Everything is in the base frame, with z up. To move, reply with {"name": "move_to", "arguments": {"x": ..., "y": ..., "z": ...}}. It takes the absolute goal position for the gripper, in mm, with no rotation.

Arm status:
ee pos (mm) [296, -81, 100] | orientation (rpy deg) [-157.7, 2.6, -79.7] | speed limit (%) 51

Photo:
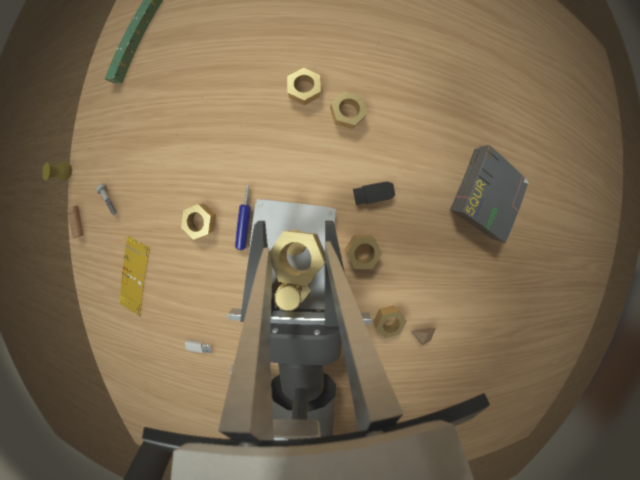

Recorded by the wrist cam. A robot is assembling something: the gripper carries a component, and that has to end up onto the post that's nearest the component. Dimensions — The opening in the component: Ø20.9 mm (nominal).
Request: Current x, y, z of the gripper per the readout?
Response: [296, -81, 100]
